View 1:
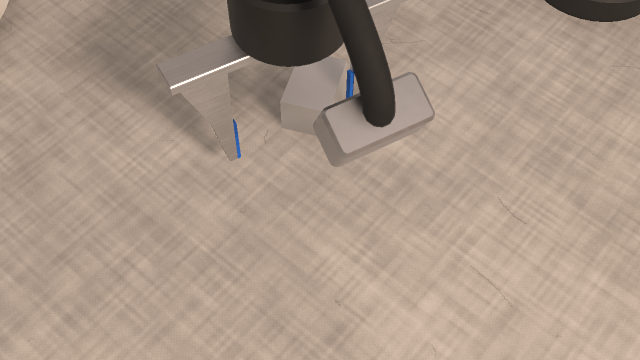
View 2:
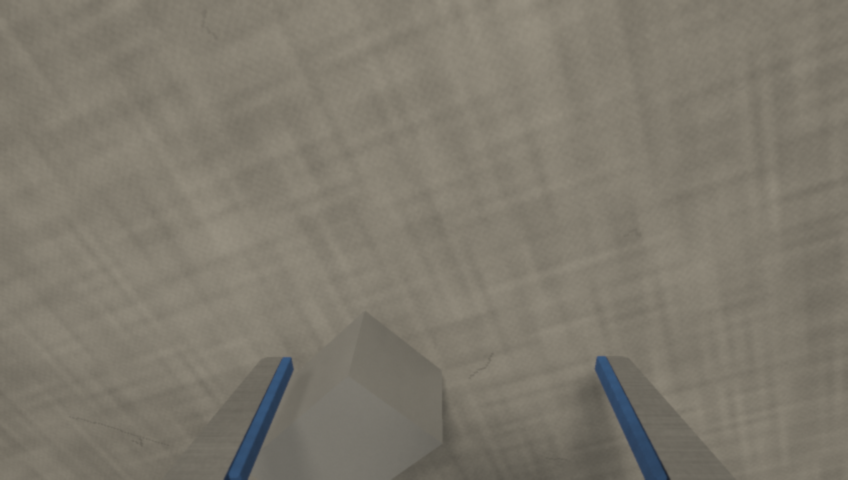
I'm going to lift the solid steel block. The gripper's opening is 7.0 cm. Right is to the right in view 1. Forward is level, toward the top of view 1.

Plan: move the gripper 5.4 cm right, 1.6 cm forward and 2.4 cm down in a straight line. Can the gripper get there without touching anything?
No
